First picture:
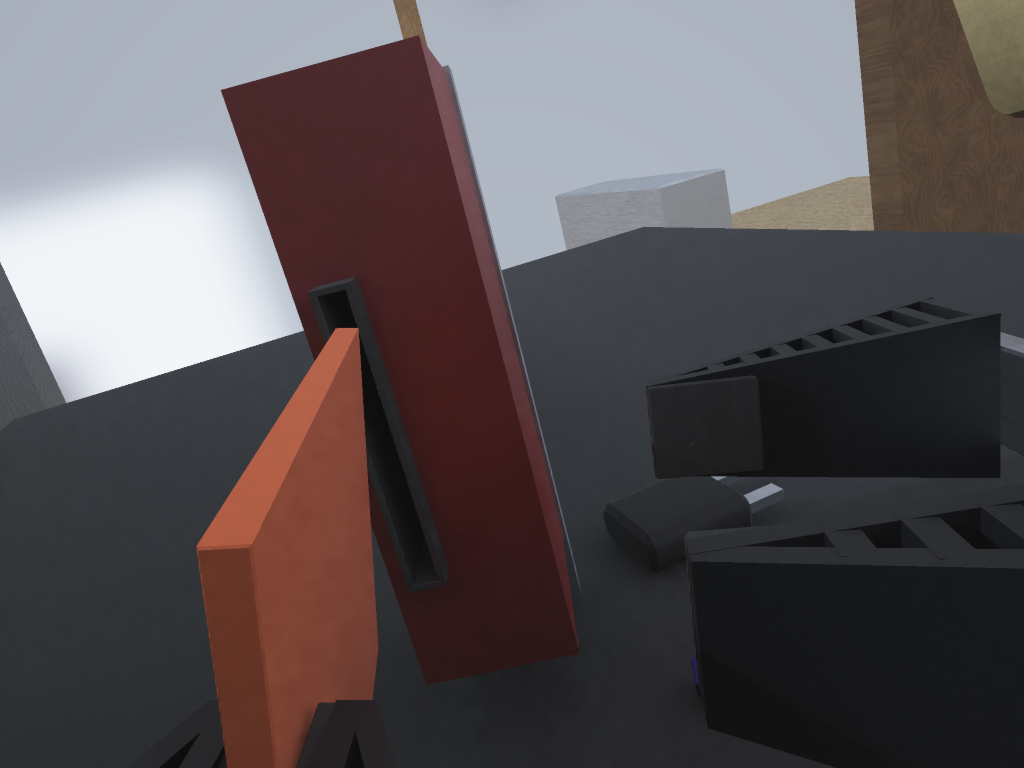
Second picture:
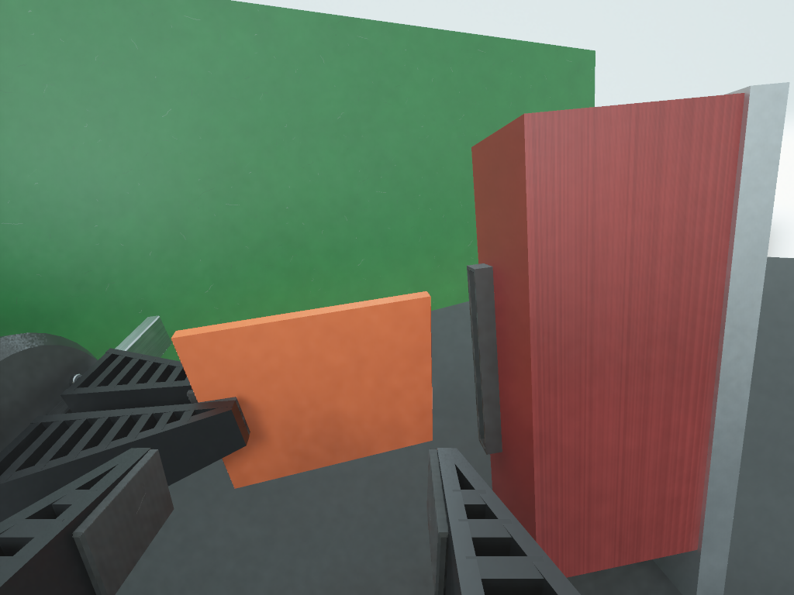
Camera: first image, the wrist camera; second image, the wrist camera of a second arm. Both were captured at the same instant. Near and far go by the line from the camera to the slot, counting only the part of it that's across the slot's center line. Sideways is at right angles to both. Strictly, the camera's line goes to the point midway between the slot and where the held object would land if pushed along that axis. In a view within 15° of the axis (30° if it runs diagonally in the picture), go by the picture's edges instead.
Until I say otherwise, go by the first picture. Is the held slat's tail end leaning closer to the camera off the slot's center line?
yes
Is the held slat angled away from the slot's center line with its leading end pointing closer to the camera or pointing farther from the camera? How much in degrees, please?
farther, 4°
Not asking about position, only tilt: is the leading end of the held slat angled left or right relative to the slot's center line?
left
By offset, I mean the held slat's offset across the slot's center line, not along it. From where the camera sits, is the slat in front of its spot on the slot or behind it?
behind
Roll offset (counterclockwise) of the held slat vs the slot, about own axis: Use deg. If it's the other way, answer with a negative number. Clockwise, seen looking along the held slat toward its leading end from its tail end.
-14
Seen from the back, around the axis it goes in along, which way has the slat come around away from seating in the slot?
Clockwise
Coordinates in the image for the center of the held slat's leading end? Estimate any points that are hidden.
(358, 499)
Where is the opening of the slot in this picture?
(381, 448)
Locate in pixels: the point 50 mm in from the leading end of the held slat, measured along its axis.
(318, 674)
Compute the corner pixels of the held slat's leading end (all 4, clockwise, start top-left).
(336, 328), (358, 327), (378, 647), (358, 648)
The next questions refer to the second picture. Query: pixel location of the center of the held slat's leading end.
(430, 373)
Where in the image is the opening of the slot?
(476, 362)
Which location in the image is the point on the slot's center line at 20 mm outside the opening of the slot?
(424, 371)
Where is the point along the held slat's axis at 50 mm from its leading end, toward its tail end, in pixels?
(294, 401)
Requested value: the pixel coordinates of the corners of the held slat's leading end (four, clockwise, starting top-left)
(427, 291), (430, 296), (433, 440), (430, 432)
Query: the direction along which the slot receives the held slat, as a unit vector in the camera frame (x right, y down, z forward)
[0.99, -0.13, 0.08]
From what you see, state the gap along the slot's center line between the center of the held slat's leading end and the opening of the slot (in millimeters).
17.5 mm
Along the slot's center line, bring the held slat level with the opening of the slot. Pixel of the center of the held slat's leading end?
(475, 366)
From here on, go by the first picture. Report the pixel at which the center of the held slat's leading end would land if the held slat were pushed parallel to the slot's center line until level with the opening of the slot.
(375, 461)
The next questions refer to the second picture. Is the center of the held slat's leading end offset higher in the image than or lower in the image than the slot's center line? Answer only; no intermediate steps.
lower
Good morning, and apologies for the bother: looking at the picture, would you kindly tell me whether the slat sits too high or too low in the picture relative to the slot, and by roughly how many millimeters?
Too low, by 1.2 mm
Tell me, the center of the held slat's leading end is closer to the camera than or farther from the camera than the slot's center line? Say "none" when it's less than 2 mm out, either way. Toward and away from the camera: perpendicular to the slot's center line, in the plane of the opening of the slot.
farther
